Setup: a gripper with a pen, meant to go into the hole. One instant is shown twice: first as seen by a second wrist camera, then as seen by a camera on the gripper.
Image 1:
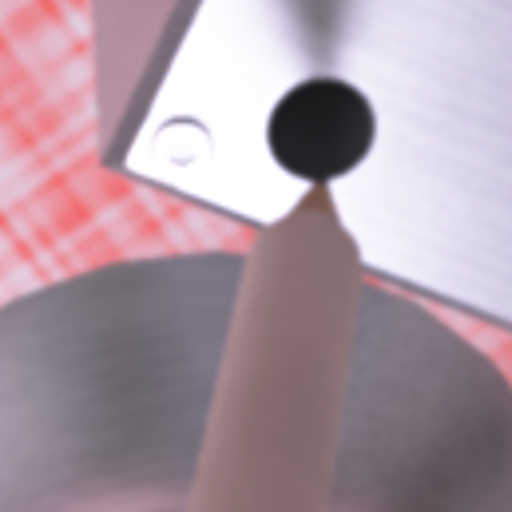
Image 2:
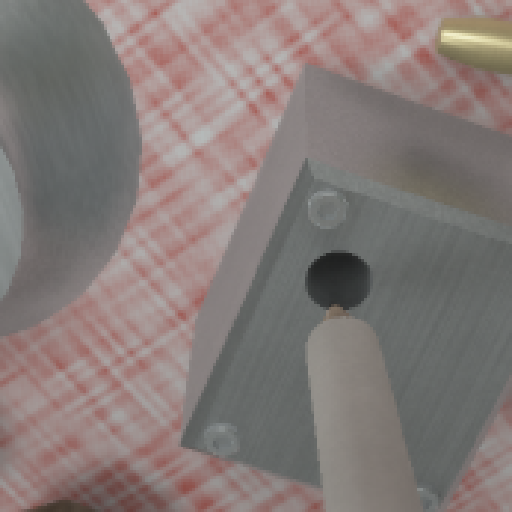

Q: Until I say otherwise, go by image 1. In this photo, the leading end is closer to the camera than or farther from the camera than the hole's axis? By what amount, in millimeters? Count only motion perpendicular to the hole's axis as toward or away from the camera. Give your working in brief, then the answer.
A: Image 1: leading end at x=322, y=179, hole at x=320, y=130
Image 2: leading end at x=333, y=304, hole at x=338, y=281
Let g be the gap along the axis, d the offset away from image 1's camera, and s the offset to the right in image 1
s ≈ -0.6 mm
In image 1 it looks 4.0 mm out along the axis: 0.41 g + 0.91 d = 4.0
In image 2 it looks -0.9 mm across the axis (right is positive): -0.98 d + 0.2 s = -0.9
Solving: g = 8.0 mm, d = 0.8 mm
Answer: 0.8 mm farther
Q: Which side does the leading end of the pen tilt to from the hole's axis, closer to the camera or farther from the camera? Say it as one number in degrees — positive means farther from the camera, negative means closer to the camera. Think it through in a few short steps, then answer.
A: Leading end at x=322, y=179
50 mm back along its center line: x=270, y=444
If it were straight, that would be at x=376, y=474
The difference has a component of 46.7 px closer to the camera
At about 11.94 px/mm, that's 46.7 / 11.94 = 3.9 mm
Its tail end leans asin(3.9 / 50) = 4° that way, so its leading end points farther from the camera
Answer: 4
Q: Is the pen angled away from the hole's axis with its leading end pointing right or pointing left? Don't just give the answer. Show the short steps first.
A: Leading end at x=322, y=179
50 mm back along its center line: x=270, y=444
If it were straight, that would be at x=376, y=474
The difference has a component of 98.3 px left
At about 13.84 px/mm, that's 98.3 / 13.84 = 7.1 mm
Its tail end leans asin(7.1 / 50) = 8° that way, so its leading end points right
Answer: right
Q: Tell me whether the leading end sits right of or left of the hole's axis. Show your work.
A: Leading end at x=322, y=179, hole at x=320, y=130
Gap along the axis ≈ 8.0 mm
Pushed straight in, it lands at x=314, y=140
Its miss has a component of 7.4 px left
Scale that way ≈ 11.43 px/mm
Offset = 7.4 / 11.43 = 0.6 mm
Answer: left
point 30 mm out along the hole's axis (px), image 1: x=349, y=286
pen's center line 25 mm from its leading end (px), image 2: x=346, y=369
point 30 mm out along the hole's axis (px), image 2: x=344, y=386
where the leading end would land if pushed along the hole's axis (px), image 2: x=332, y=278
